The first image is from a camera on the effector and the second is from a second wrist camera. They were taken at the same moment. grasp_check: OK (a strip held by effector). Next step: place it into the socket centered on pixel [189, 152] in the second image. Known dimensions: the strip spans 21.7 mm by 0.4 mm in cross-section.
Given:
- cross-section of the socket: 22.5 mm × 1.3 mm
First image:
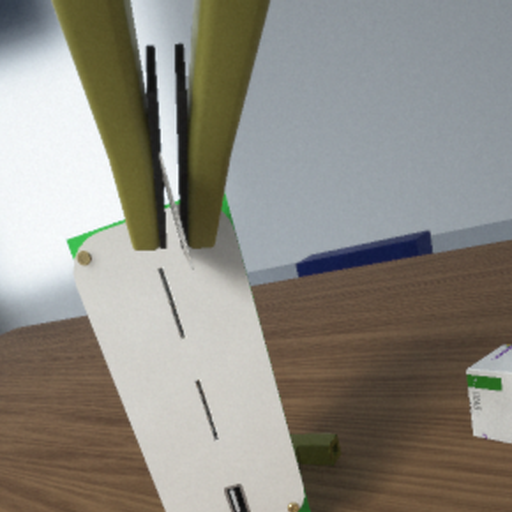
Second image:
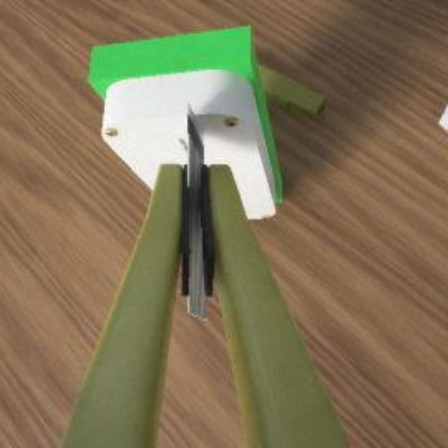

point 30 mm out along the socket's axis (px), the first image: x=169, y=324
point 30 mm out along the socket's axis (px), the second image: x=185, y=234
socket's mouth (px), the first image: x=172, y=304
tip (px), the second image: x=196, y=119
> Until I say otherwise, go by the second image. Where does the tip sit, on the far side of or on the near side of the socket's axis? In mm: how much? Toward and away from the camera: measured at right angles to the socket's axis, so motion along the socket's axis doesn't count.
near side, 25.5 mm
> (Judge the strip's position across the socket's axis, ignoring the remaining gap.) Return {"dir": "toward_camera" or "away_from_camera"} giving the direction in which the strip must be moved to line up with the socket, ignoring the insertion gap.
{"dir": "away_from_camera"}
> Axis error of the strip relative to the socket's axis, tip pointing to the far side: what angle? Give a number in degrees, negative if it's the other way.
0
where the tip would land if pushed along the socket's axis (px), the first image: x=173, y=215
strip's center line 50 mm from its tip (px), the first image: x=177, y=215
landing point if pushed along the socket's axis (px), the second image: x=196, y=118
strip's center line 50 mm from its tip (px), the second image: x=197, y=285
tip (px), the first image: x=173, y=215
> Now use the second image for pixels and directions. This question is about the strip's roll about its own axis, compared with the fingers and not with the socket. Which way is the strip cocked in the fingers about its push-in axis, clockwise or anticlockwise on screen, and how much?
anticlockwise, 14°
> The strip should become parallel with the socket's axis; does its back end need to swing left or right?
left
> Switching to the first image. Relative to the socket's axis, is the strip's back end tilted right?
yes
